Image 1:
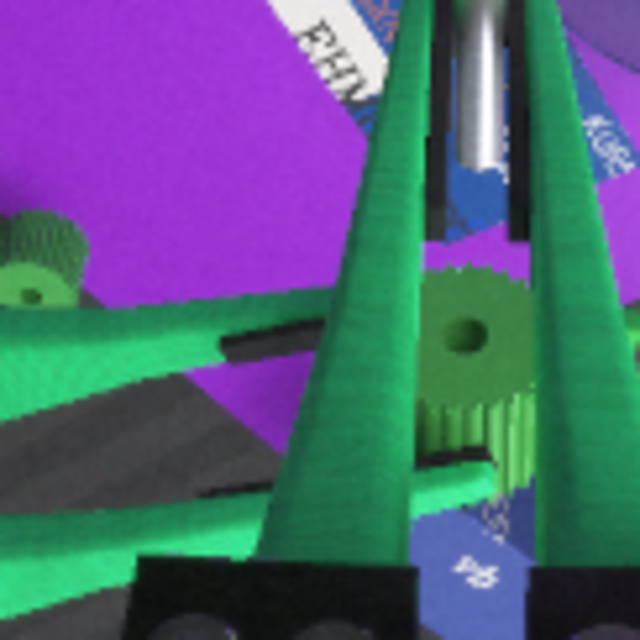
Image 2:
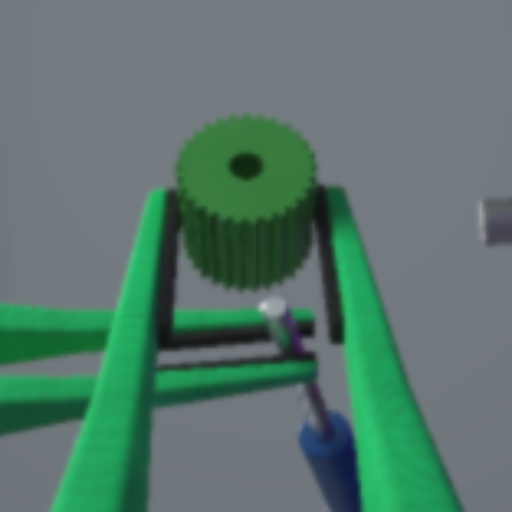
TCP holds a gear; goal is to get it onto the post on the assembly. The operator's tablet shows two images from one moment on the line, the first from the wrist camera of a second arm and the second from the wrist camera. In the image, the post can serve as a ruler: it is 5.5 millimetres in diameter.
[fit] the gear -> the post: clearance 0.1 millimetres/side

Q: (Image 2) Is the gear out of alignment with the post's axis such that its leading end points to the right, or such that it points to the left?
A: Left
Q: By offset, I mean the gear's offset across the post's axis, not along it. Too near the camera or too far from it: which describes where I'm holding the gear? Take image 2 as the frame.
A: Too near the camera.
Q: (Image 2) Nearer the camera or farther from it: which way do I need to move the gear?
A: Farther from it.
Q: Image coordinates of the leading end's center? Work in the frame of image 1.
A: [464, 335]
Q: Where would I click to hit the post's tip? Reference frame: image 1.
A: [477, 158]
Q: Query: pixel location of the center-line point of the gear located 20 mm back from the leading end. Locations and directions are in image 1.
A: [465, 430]
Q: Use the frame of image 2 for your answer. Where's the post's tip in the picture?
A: [274, 306]
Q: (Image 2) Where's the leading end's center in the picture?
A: [248, 238]
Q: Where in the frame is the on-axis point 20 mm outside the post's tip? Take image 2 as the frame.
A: [253, 251]
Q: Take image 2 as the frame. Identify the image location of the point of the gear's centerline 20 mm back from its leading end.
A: [246, 166]
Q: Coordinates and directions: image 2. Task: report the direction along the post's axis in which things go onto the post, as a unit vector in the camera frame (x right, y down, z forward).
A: [0.20, 0.68, 0.71]
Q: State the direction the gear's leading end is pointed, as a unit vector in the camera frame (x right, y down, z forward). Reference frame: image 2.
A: [0.00, 0.70, 0.71]
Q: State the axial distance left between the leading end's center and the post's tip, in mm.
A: 25.9 mm
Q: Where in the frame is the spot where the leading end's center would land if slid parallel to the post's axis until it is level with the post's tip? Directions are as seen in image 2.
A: [276, 312]
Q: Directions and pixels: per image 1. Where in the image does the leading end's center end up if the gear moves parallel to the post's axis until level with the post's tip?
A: [466, 156]
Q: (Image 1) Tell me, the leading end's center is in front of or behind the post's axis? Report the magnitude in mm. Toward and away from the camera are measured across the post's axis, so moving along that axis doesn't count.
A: Behind, 0.3 mm
